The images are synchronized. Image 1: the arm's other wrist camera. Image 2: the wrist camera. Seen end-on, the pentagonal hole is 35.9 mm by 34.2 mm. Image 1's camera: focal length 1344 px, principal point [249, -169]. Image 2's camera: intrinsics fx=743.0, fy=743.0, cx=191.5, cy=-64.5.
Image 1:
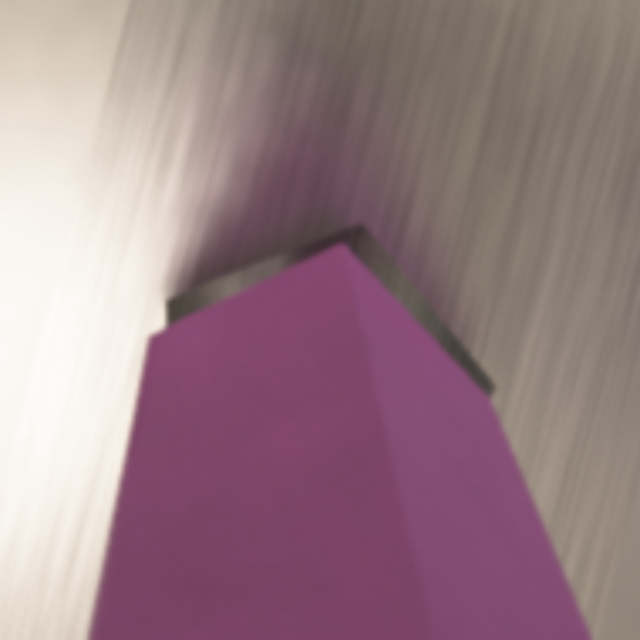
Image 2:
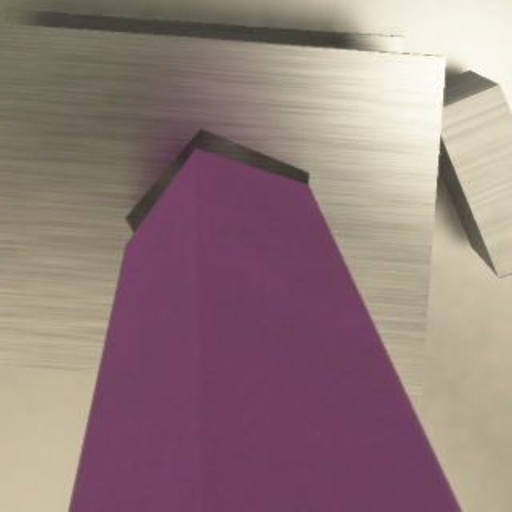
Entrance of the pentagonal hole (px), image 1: [316, 397]
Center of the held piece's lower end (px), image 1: [308, 423]
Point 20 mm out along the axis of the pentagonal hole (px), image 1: [327, 492]
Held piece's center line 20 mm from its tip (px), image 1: [319, 527]
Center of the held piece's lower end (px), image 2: [226, 244]
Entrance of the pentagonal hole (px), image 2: [224, 225]
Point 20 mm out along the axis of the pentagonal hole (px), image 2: [230, 273]
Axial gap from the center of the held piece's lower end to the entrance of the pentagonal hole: 6.1 mm
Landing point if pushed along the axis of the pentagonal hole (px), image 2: [225, 231]
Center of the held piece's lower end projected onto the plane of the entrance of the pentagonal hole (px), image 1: [306, 397]
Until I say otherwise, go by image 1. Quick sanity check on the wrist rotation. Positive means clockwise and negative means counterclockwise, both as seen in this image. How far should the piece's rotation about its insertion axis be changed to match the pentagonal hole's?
4°
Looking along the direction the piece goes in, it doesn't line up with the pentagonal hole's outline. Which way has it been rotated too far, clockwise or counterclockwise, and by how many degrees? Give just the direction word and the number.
counterclockwise 4
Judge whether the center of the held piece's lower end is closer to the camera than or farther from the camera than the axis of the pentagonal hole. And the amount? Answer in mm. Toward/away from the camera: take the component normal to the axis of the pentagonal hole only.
0.2 mm closer
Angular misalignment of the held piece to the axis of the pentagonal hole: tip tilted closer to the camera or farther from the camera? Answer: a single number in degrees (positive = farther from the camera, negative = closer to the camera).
0
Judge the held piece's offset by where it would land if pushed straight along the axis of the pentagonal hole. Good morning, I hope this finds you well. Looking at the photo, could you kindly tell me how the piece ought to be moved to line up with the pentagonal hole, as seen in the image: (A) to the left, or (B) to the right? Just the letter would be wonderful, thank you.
B
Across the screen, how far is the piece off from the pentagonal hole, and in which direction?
1.1 mm to the left
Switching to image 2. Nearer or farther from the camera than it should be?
farther
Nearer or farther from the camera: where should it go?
nearer
